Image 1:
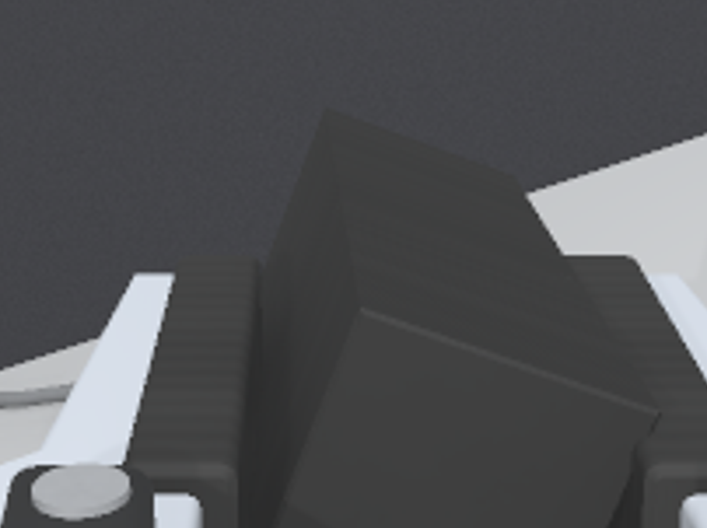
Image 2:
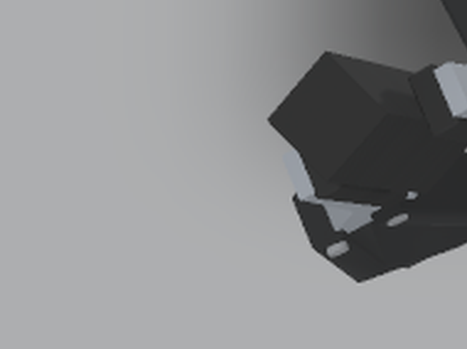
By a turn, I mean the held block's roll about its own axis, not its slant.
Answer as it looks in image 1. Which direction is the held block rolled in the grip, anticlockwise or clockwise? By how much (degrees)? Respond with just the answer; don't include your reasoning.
Clockwise, 21°
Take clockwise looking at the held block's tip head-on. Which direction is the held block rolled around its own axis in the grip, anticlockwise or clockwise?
Anticlockwise
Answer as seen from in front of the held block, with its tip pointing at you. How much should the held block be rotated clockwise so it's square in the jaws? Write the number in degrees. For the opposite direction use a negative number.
21
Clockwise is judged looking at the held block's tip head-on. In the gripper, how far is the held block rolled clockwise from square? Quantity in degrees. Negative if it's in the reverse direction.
-21
